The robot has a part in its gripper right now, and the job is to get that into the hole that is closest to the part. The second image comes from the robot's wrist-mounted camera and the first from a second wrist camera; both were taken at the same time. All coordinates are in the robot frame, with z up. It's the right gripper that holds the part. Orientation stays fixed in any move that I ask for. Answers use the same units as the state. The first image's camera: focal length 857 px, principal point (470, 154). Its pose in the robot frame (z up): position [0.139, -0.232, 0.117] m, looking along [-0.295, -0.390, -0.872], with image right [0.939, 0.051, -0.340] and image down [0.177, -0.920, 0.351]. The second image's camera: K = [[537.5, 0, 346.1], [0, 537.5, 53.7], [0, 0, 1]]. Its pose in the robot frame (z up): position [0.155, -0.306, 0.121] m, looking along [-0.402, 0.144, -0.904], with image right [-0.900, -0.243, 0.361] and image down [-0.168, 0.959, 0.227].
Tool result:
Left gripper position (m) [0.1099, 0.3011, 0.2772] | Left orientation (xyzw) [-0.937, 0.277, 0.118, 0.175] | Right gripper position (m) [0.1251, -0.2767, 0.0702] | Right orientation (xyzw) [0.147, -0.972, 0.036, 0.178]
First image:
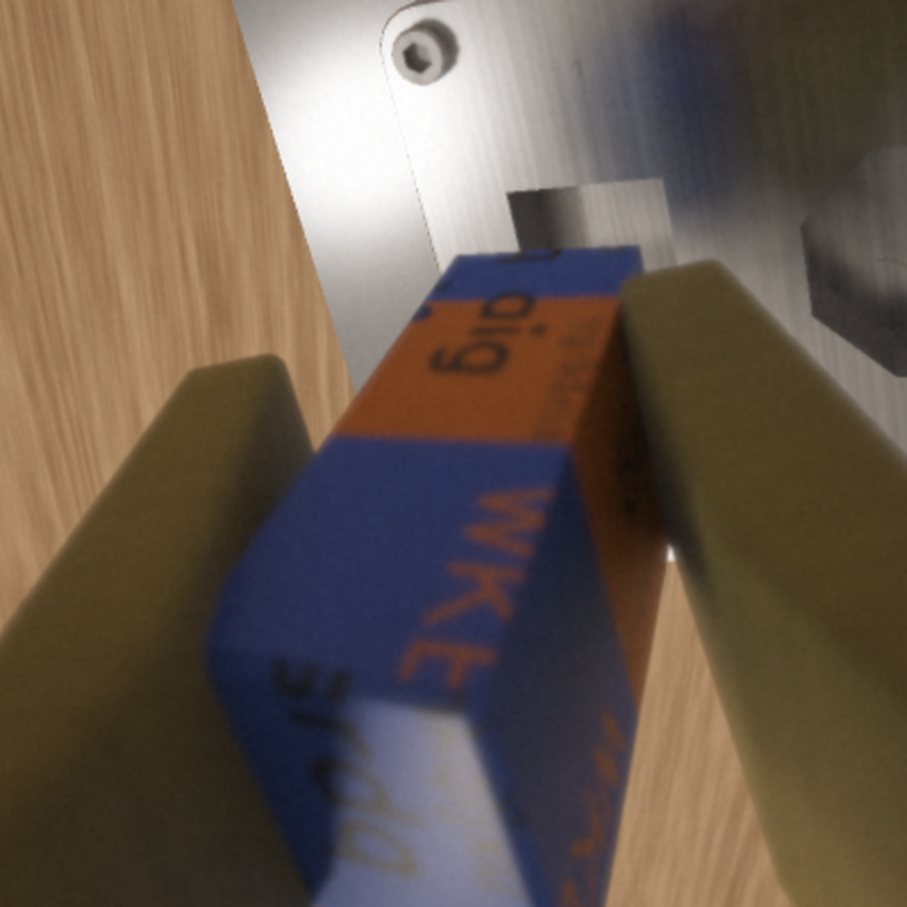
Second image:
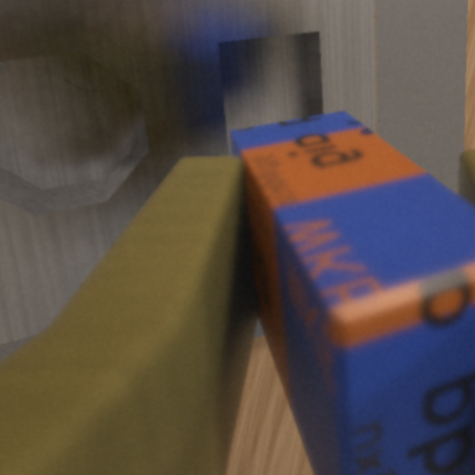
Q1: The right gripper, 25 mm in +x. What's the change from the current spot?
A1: [0.0250, 0.0000, 0.0000]
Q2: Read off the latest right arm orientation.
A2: [0.147, -0.972, 0.036, 0.178]
